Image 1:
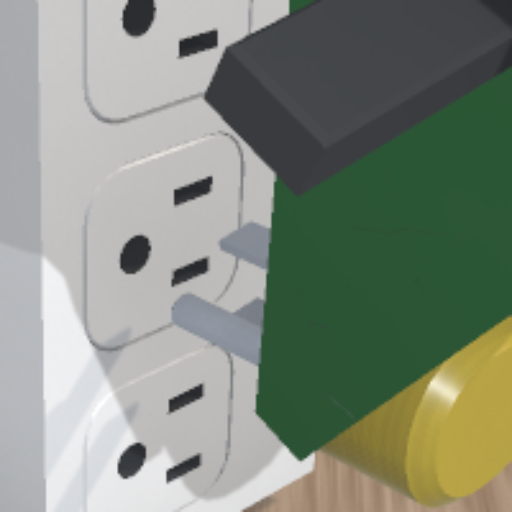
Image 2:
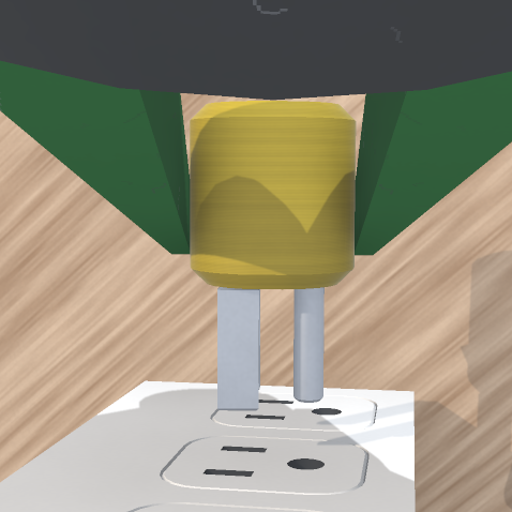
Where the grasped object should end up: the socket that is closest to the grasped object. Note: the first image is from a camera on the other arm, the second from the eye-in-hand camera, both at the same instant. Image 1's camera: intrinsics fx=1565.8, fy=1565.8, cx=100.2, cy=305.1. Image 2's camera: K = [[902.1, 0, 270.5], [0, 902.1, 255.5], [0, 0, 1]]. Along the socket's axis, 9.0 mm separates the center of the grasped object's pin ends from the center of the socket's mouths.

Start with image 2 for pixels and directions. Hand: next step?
Roll the grasped object 9° clockwise, as seen from its rear end. Shift the grasped object 3.9 mm towards the camera. Then slide it straight in.
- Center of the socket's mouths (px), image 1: (165, 242)
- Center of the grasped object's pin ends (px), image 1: (211, 289)
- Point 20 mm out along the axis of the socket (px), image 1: (270, 292)
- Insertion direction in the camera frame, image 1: [-0.67, -0.36, 0.65]
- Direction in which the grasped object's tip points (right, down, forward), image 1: [-0.66, -0.34, 0.67]
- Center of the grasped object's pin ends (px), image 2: (271, 399)
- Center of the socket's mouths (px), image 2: (268, 462)
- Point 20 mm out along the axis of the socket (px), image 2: (269, 335)
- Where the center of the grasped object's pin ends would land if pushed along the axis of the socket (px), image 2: (271, 454)
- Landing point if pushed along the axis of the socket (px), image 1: (166, 266)
